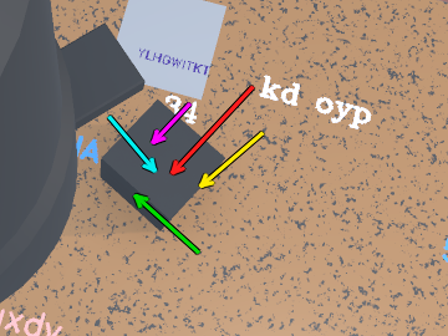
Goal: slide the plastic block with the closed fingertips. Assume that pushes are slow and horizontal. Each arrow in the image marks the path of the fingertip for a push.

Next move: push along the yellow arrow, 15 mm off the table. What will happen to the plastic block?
It slides, and turns clockwise by about 20° (seen from above).
